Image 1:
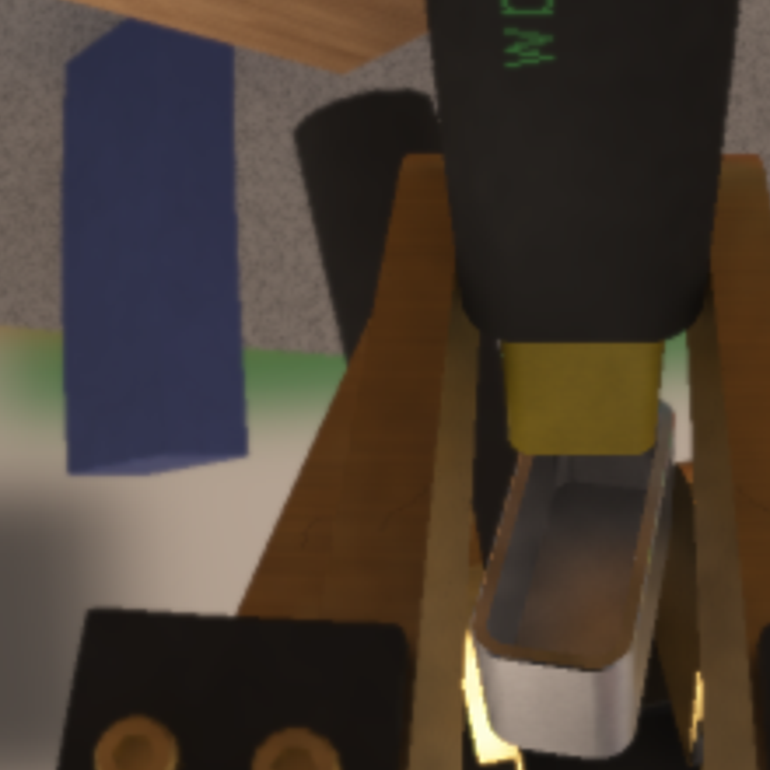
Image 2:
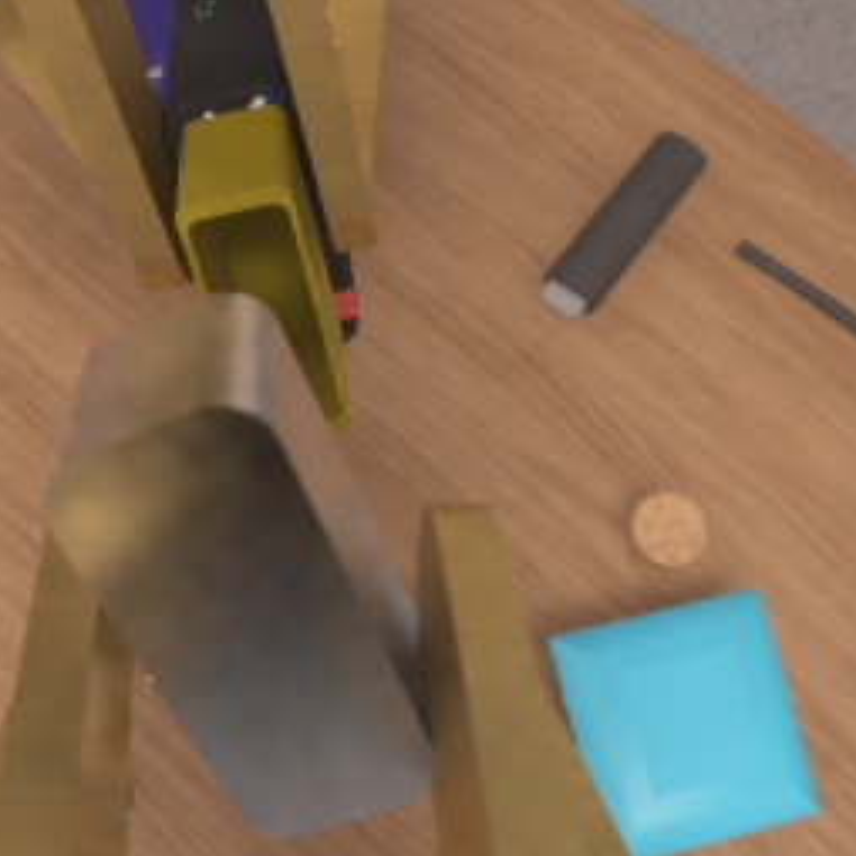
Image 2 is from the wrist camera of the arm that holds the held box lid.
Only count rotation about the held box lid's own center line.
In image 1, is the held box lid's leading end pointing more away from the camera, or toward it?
toward
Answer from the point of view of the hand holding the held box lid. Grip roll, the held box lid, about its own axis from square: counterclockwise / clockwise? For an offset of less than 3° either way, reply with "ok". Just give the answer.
counterclockwise
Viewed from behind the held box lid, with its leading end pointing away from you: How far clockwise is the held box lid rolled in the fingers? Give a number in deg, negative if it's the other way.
-22
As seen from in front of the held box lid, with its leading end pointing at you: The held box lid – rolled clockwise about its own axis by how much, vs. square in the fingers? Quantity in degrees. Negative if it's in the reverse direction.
22
